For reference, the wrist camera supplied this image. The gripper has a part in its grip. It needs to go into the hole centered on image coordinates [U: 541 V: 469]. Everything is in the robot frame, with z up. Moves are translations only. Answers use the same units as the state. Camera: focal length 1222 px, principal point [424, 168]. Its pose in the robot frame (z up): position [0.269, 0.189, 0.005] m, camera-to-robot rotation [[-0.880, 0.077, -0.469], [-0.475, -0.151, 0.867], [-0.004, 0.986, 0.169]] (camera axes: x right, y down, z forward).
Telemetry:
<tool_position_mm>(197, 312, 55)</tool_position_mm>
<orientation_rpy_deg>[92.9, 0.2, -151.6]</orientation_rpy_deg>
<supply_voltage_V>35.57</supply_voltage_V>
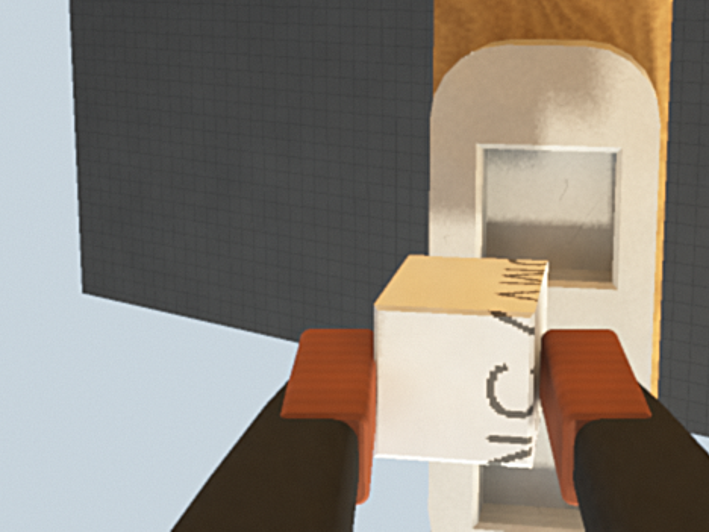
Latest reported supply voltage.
35.57 V
